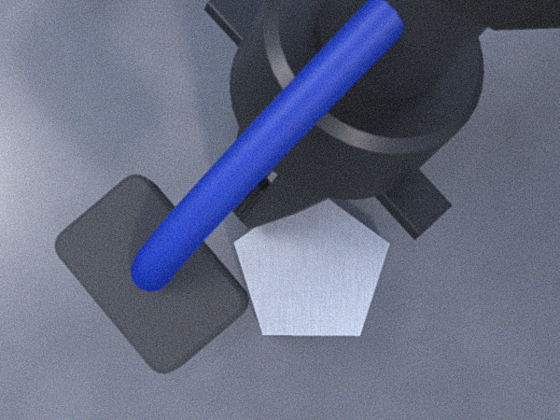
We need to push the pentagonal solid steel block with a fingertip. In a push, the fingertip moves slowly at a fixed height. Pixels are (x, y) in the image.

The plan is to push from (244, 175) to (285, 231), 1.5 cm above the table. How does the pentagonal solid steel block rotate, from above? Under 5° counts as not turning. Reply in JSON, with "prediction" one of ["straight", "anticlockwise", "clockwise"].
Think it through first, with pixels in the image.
In the image, it goes mostly down.
The center of mass is at (310, 269).
The push's line passes through the center of mass.
Pushing down, through the center of mass, slides it with almost no turn.
Answer: {"prediction": "straight"}
